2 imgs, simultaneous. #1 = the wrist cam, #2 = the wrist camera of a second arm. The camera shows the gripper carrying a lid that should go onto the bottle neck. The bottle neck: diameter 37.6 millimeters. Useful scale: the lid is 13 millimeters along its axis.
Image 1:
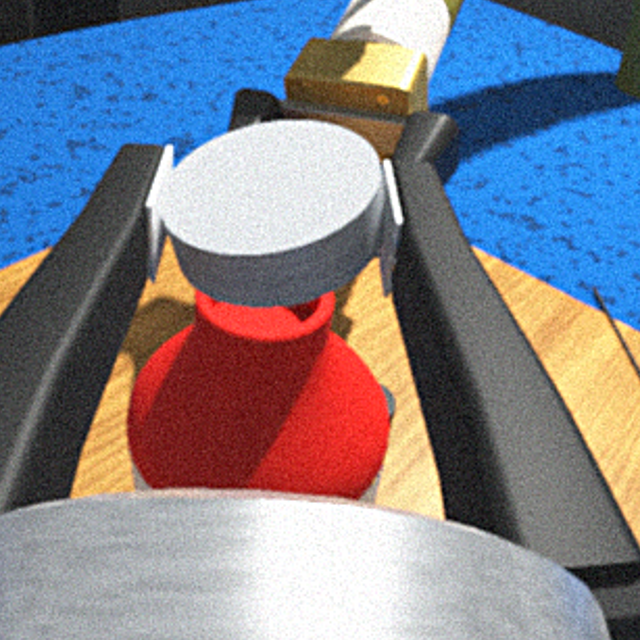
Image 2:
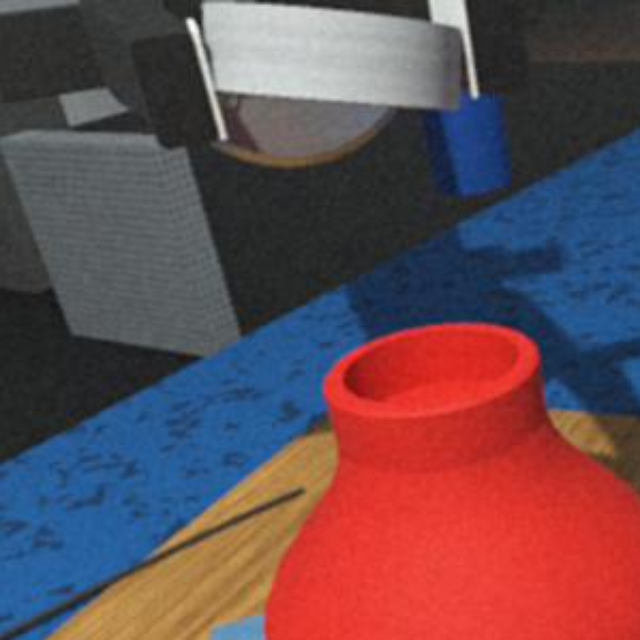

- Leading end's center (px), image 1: (280, 233)
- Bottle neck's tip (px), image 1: (264, 292)
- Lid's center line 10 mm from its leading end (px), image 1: (271, 193)
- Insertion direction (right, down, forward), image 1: [-0.09, 0.84, 0.53]
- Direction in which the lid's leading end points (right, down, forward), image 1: [0.13, 0.78, 0.62]
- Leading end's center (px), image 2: (336, 99)
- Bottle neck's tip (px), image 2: (431, 363)
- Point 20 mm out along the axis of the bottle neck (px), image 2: (409, 251)
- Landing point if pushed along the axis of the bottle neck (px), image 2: (382, 311)
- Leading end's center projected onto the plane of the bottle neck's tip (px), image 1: (270, 374)

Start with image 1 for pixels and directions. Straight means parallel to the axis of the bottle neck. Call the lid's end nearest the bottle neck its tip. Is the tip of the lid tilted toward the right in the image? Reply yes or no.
yes

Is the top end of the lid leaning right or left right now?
Left

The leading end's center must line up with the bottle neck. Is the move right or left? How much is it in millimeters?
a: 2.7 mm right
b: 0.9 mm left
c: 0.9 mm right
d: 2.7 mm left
d

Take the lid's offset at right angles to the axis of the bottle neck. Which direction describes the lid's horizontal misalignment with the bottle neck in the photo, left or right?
Right

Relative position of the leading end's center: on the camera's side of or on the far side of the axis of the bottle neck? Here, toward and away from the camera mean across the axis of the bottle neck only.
Camera's side

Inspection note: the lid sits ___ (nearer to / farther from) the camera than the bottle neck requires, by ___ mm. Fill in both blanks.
Nearer to, 31.0 mm

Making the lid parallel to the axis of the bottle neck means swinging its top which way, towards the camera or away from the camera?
Away

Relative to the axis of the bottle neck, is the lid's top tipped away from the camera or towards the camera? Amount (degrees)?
Towards, 6 deg

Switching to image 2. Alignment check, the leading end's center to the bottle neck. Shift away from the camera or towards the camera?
Towards
